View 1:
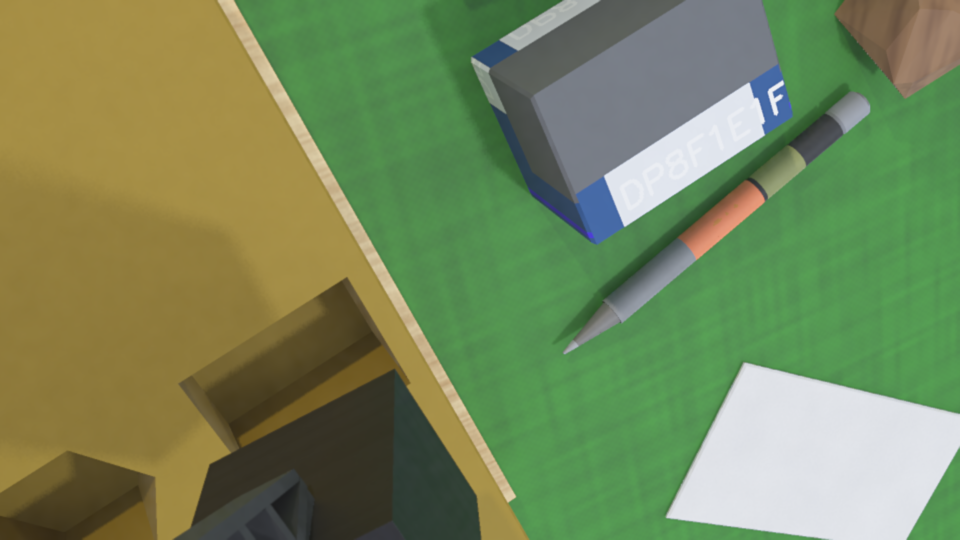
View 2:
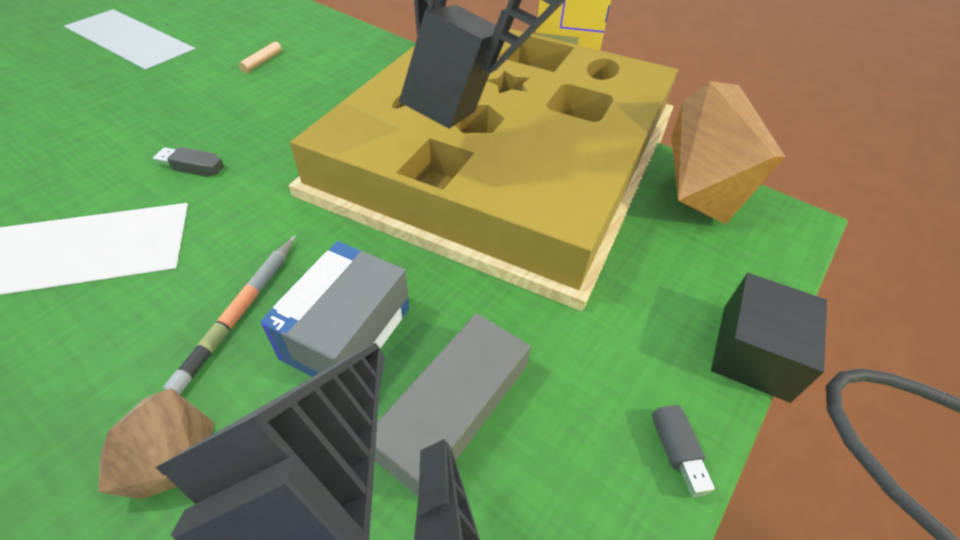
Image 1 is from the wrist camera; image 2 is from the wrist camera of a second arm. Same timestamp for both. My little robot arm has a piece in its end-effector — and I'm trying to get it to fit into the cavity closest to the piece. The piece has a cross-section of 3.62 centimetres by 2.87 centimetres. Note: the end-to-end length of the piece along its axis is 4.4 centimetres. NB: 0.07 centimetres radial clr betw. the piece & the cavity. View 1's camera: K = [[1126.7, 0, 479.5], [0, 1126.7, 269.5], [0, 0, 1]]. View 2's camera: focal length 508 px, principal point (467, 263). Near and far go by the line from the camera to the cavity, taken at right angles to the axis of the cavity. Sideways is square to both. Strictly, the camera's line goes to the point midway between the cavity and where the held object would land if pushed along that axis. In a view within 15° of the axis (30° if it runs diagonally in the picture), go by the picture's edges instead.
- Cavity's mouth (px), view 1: (300, 383)
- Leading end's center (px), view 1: (345, 480)
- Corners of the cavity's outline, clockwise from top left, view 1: (177, 383), (347, 276), (410, 383), (255, 485)
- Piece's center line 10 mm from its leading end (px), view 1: (342, 513)
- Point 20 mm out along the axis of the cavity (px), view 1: (330, 436)
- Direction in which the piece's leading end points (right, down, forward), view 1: [-0.06, -0.37, 0.93]
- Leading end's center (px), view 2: (438, 107)
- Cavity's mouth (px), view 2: (436, 162)
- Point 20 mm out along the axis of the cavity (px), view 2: (435, 132)
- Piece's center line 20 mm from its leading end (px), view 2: (451, 69)
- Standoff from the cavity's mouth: 35 mm
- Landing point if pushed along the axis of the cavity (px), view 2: (439, 161)
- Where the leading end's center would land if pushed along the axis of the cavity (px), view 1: (290, 382)
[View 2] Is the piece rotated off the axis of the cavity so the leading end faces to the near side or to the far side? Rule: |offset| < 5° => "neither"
Near side
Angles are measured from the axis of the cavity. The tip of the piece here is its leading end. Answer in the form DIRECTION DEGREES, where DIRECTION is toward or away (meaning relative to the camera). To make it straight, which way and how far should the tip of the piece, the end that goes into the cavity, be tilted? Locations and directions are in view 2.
away 9
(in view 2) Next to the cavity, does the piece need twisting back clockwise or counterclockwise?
clockwise
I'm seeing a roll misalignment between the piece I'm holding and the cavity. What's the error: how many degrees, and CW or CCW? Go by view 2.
3° CCW
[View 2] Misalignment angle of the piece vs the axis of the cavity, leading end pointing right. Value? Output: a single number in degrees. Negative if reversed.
-19
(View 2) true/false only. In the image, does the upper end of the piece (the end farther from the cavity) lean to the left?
false
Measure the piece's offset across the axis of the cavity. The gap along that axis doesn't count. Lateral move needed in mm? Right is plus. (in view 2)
-2 mm
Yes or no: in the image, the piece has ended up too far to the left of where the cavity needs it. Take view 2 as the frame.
No
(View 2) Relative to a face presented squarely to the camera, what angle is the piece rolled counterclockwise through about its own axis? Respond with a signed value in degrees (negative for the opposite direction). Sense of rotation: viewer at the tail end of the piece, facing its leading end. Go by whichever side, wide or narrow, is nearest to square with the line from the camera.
-18
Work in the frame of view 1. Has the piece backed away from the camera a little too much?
No
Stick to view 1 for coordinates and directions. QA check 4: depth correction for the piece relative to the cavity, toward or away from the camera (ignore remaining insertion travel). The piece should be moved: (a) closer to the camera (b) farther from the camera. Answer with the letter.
b
